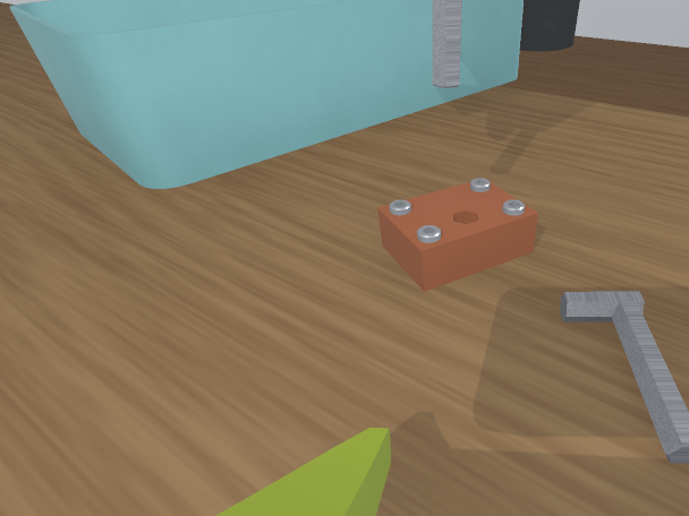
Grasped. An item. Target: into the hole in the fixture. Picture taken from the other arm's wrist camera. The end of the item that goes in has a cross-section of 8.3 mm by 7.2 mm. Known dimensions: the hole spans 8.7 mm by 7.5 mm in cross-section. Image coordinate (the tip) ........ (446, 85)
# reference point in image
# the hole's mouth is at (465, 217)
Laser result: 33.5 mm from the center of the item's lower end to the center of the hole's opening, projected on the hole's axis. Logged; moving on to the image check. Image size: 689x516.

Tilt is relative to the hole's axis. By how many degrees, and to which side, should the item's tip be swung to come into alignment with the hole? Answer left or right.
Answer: 2 degrees, right
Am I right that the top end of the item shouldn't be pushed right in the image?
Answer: Yes
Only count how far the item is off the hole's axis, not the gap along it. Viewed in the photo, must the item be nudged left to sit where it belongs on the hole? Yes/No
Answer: No
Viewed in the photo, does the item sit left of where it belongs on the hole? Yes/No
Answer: Yes
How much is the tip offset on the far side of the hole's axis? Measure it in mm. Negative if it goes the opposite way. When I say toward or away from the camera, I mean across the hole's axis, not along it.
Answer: +10.8
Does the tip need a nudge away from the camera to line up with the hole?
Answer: No
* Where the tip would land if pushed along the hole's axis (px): (447, 201)
